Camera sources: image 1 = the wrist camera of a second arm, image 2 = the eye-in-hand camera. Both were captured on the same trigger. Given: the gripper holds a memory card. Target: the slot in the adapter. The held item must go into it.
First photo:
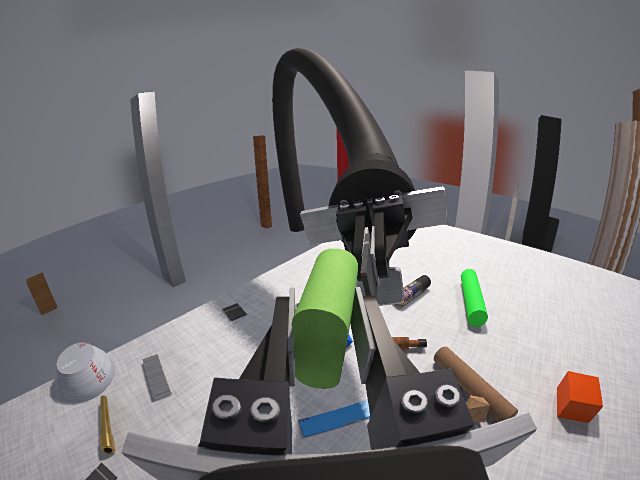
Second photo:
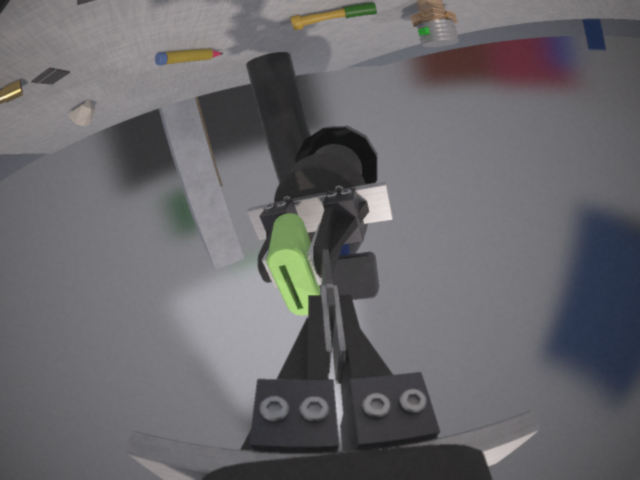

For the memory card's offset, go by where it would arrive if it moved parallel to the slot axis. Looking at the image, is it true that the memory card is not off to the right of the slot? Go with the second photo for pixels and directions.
No

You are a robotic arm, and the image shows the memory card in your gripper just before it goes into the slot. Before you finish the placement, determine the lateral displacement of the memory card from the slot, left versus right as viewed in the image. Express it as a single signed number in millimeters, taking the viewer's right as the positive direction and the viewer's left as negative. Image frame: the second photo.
+13.9 mm

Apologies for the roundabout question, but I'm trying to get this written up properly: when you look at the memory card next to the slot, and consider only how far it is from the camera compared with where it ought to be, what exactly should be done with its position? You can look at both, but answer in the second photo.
Move it farther from the camera

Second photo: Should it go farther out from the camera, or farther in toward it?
Farther out from the camera, 7.4 mm.

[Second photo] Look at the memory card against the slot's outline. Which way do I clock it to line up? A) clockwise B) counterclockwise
B
